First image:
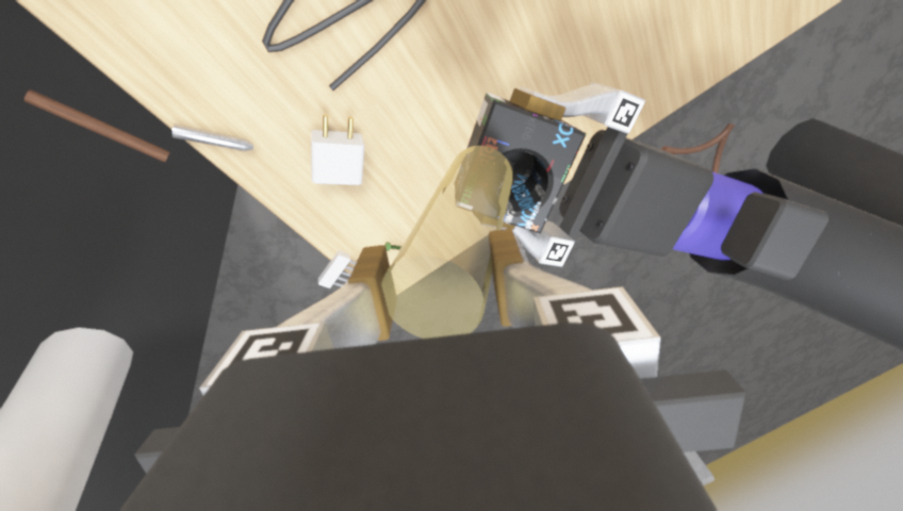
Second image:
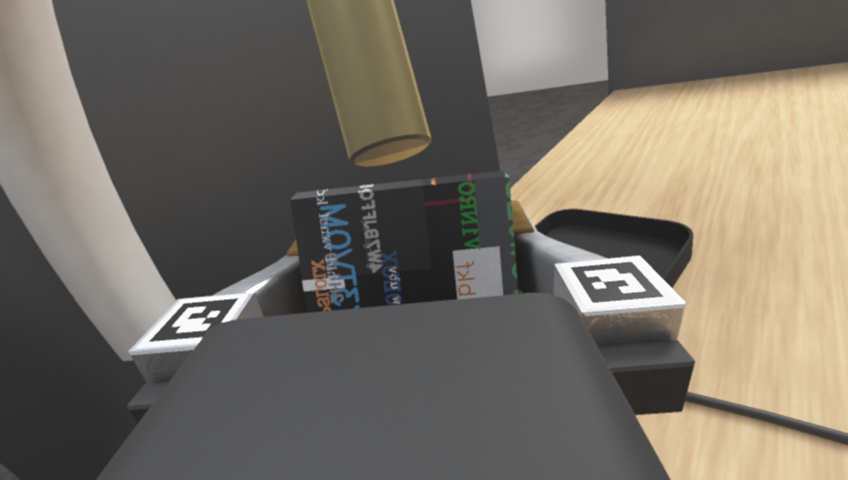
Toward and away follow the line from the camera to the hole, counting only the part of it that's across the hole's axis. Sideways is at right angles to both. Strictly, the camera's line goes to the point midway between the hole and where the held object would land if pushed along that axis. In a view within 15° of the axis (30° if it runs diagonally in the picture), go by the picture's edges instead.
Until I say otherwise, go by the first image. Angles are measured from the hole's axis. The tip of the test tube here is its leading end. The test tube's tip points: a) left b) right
b

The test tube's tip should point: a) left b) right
a

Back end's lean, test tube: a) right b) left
b

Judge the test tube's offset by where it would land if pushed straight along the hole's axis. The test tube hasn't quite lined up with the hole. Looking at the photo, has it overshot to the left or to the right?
It has overshot to the left.

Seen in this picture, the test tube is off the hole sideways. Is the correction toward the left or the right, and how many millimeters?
Toward the right, 14.4 mm

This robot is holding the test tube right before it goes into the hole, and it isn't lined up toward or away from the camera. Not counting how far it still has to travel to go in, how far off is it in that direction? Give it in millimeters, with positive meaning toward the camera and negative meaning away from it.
+13.6 mm

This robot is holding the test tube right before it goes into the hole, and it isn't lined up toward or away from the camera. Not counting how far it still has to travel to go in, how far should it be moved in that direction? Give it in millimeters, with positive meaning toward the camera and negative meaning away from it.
-13.6 mm

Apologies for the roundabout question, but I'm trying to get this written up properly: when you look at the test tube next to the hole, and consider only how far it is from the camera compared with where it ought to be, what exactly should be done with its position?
Move it farther from the camera
